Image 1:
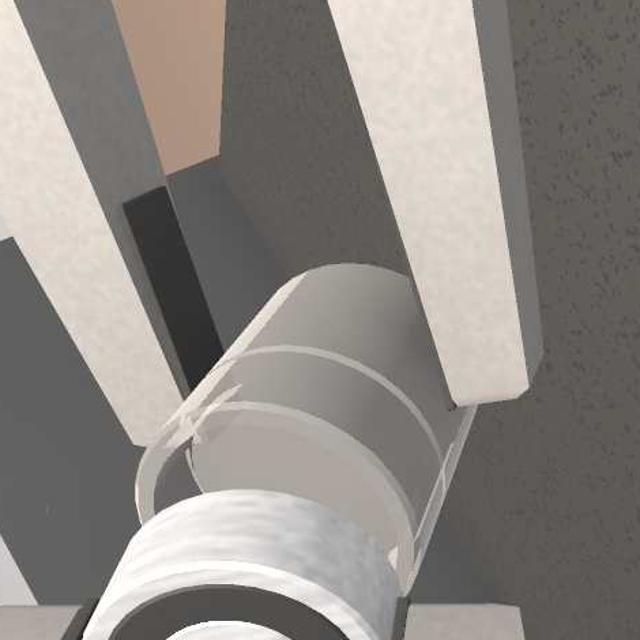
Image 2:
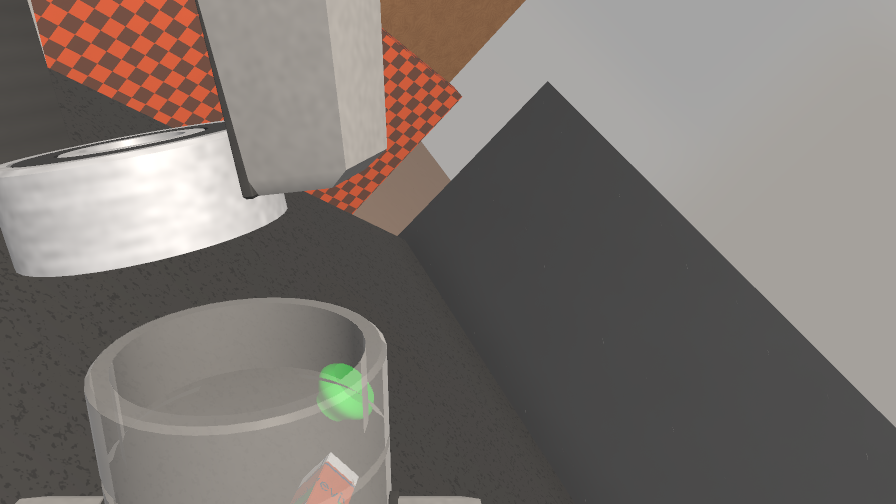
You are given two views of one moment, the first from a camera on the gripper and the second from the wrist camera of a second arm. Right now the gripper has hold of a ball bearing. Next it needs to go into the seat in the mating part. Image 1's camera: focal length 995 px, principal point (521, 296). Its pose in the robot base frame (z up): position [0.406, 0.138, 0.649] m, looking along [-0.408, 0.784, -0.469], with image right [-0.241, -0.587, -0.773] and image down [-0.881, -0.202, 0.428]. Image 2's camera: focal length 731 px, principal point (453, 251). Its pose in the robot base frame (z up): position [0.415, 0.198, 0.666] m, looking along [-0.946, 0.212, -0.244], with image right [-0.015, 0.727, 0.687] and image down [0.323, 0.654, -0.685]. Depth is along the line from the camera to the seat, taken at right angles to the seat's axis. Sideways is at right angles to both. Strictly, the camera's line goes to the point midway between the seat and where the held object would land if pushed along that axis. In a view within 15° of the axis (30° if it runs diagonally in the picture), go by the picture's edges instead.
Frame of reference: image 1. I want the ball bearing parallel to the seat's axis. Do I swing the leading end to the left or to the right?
right

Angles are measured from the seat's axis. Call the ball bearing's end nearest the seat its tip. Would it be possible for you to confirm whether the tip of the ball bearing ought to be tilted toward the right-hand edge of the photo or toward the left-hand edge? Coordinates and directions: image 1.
It ought to be tilted toward the right-hand edge.

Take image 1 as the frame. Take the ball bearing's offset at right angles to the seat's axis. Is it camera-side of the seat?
Yes.

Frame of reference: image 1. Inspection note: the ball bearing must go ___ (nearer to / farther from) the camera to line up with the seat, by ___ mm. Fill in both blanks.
Farther from, 4.5 mm

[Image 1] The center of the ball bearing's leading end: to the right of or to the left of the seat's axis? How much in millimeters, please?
right, 1.6 mm
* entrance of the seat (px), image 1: (274, 530)
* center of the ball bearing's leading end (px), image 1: (262, 602)
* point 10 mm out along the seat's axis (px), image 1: (216, 631)
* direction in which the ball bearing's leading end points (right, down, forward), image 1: [0.00, -0.46, 0.89]
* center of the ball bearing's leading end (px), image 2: (158, 232)
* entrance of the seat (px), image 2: (242, 350)
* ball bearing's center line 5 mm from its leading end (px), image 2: (138, 161)
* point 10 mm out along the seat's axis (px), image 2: (229, 225)
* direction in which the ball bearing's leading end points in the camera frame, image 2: [0.16, 0.95, 0.28]
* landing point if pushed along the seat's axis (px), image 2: (176, 363)
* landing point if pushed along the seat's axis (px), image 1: (316, 501)
